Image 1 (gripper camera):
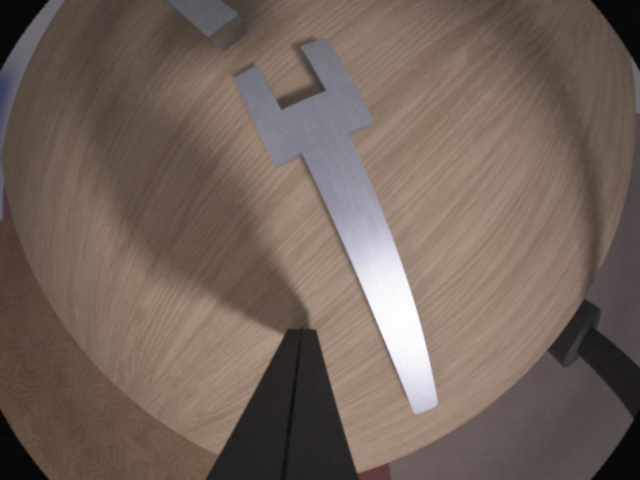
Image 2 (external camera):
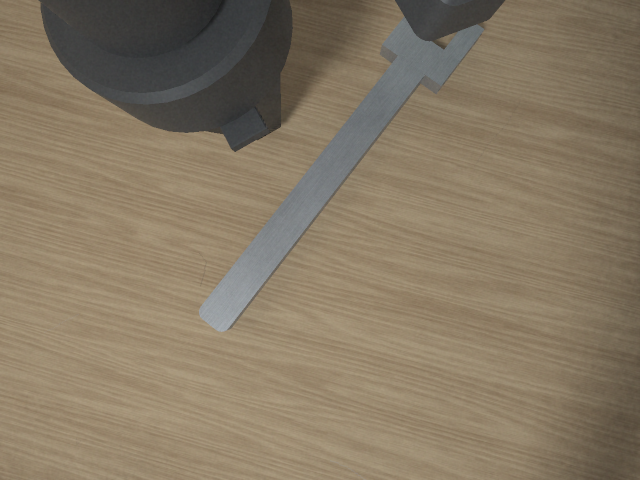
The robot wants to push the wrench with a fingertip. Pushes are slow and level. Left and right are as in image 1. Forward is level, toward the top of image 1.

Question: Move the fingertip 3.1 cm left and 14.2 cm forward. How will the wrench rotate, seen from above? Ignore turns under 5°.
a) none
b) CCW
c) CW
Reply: a

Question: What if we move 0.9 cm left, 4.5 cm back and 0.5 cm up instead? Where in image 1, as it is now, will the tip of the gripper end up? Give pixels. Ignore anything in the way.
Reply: (292, 391)

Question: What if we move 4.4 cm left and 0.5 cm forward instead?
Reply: (226, 325)

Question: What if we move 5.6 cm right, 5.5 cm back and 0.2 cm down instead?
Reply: (386, 390)

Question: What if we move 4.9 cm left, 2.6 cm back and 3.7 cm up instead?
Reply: (209, 405)

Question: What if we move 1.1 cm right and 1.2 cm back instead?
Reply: (323, 353)
